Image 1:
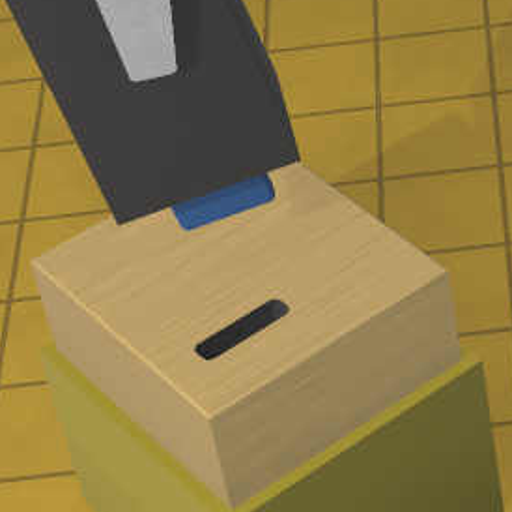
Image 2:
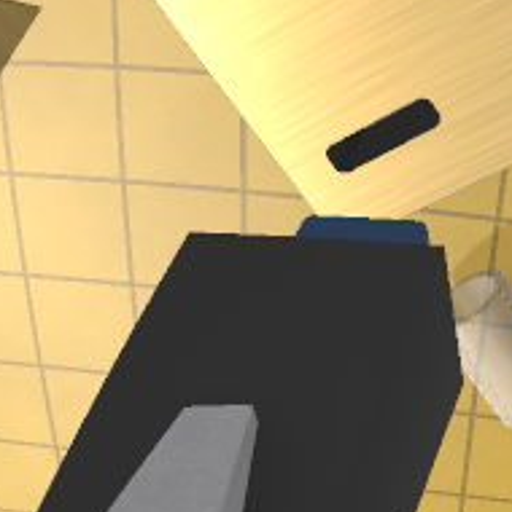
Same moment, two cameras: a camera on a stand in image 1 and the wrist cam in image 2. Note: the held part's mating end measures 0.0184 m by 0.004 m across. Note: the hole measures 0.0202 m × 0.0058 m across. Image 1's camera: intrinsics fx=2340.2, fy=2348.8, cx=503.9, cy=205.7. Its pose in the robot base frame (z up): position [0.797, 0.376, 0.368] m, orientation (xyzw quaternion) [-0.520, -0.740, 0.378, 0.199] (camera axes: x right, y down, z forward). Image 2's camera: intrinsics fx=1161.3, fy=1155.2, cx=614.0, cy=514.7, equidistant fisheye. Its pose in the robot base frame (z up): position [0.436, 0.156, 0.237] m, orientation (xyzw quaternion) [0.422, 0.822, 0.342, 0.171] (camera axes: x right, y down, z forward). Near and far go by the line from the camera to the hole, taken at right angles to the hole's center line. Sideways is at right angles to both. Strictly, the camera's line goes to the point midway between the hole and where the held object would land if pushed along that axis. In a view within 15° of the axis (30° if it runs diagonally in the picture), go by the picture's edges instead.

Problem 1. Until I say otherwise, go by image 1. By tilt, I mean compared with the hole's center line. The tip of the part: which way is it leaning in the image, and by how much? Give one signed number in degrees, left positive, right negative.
-9°

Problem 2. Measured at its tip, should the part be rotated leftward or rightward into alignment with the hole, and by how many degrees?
Leftward, 9°

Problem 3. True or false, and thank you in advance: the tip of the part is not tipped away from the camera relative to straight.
False

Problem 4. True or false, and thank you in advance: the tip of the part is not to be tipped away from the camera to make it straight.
True

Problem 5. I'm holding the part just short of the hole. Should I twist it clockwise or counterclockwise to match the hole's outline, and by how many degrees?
Counterclockwise, 27 degrees.

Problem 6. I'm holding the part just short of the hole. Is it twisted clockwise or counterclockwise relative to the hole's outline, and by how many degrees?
Clockwise, 27 degrees.

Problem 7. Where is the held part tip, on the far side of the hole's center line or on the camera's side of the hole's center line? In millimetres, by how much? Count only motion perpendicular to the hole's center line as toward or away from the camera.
0.0 mm

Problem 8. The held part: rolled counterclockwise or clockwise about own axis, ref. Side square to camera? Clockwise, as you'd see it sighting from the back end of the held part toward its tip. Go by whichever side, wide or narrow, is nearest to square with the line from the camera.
clockwise
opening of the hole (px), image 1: (242, 329)
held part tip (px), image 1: (228, 208)
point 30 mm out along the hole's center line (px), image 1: (214, 209)
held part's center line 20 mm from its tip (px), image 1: (193, 136)
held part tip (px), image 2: (367, 228)
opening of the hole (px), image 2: (382, 136)
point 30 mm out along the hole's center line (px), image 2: (348, 231)
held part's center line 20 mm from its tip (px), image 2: (320, 324)
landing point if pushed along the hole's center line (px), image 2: (397, 135)
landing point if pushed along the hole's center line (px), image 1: (255, 326)

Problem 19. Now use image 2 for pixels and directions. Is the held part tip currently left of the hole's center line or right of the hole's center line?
right
